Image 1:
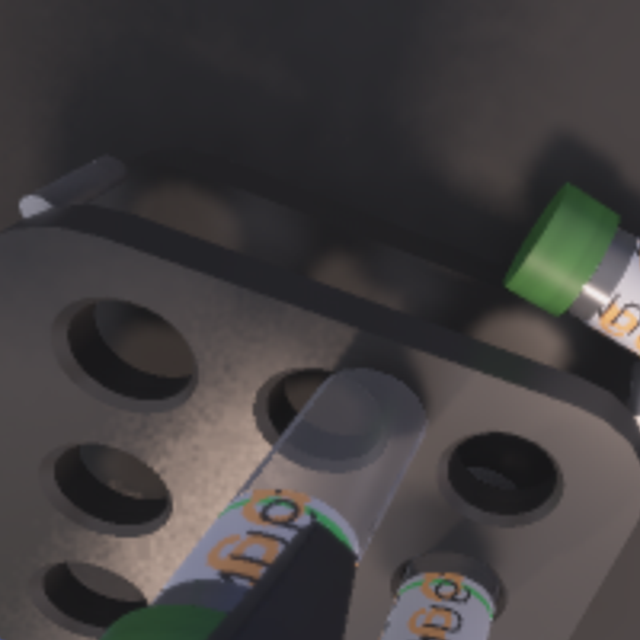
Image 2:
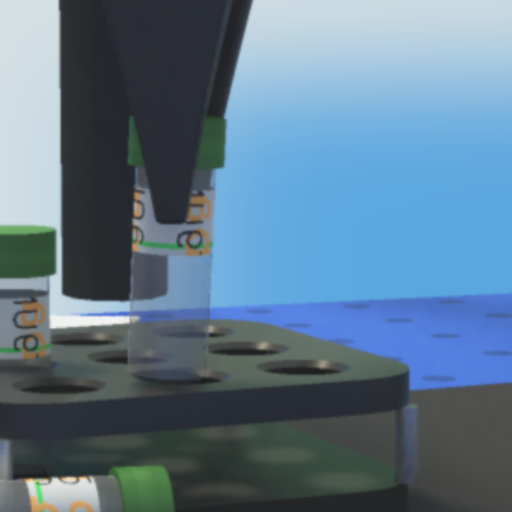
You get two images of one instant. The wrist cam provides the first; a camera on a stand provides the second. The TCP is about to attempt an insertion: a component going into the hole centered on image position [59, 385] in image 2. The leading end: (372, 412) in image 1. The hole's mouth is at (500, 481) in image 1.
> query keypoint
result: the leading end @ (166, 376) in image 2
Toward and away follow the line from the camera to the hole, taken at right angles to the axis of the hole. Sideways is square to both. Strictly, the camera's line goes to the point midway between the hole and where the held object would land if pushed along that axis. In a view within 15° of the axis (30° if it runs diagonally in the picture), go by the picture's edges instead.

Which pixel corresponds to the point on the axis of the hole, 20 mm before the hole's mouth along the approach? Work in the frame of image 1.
(473, 575)
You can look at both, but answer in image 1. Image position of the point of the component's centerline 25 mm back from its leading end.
(301, 524)
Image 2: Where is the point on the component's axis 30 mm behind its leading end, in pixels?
(172, 243)
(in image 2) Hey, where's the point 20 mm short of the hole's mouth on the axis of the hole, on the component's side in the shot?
(58, 296)
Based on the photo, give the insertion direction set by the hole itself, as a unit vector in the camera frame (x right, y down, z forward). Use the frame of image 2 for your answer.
[0.02, 0.99, 0.13]
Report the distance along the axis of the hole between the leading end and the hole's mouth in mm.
2 mm
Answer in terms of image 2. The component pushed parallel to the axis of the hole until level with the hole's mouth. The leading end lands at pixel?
(166, 383)
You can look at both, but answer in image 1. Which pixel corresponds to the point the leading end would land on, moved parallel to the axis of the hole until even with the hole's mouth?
(376, 406)
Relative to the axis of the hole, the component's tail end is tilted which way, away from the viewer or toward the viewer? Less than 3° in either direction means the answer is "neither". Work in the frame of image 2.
neither
